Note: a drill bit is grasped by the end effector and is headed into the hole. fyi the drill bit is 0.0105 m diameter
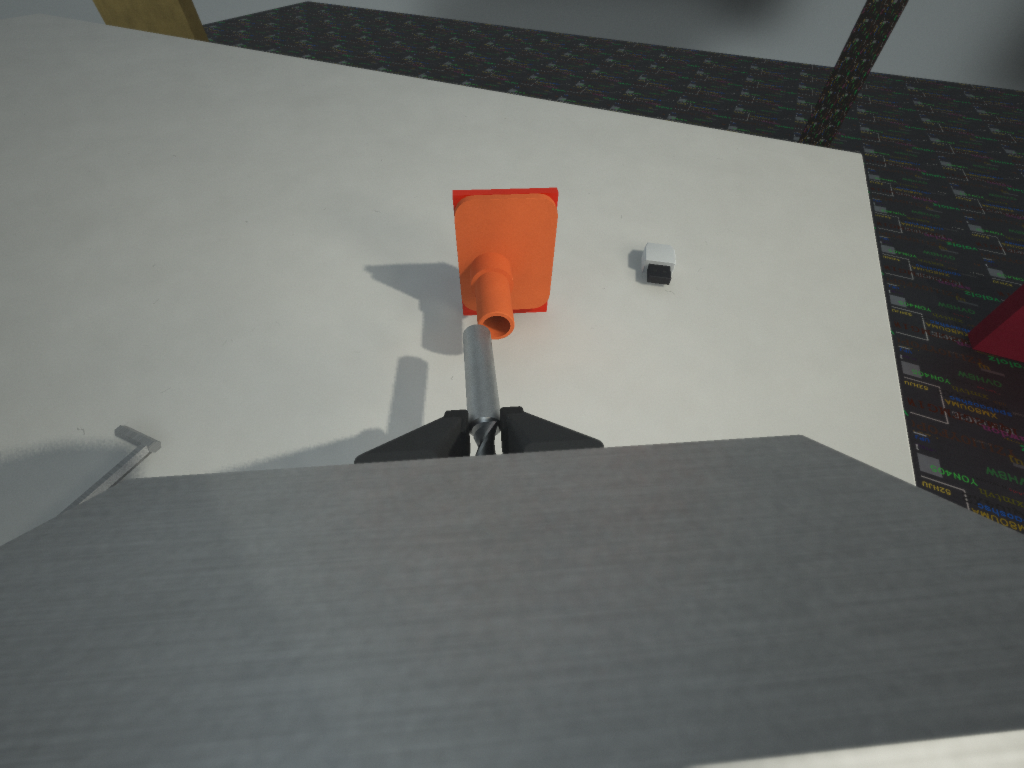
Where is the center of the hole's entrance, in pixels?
[496, 326]
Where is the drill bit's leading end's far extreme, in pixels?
[477, 342]
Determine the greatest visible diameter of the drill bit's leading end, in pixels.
22 px
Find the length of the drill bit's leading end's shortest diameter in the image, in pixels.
17 px
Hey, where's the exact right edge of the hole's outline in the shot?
[510, 325]
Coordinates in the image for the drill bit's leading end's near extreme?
[475, 324]
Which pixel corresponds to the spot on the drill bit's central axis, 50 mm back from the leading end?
[486, 440]
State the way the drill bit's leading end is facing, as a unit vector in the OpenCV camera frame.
[-0.11, -0.71, 0.69]
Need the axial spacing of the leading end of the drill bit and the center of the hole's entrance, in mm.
9.7 mm
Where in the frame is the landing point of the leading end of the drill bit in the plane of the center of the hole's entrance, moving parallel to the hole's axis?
[475, 316]
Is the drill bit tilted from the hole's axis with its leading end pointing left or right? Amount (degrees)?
Left, 1.5 degrees
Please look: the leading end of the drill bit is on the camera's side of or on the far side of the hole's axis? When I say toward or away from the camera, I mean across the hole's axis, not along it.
Camera's side
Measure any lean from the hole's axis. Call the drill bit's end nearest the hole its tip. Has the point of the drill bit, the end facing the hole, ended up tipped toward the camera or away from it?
Away from it
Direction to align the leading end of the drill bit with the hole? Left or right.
Right
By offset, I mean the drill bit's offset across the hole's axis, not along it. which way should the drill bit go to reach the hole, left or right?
right
